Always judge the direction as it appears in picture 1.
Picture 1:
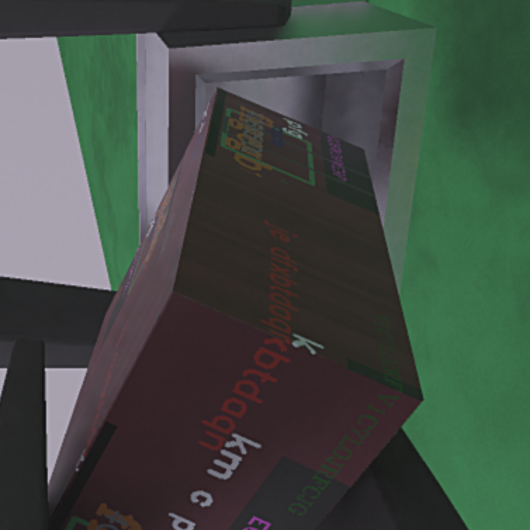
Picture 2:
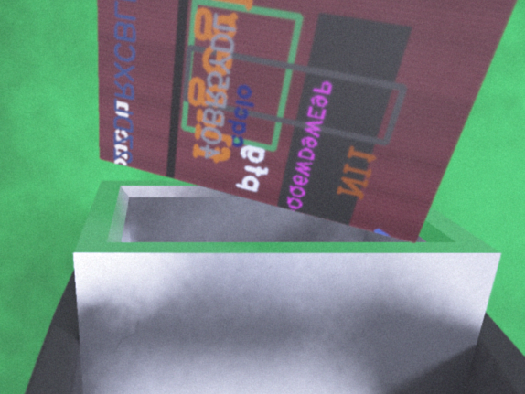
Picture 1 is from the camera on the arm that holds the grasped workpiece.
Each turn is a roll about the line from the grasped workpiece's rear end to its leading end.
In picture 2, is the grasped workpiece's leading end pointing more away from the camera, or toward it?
Away

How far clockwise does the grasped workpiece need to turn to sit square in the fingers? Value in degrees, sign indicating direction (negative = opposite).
-18.5
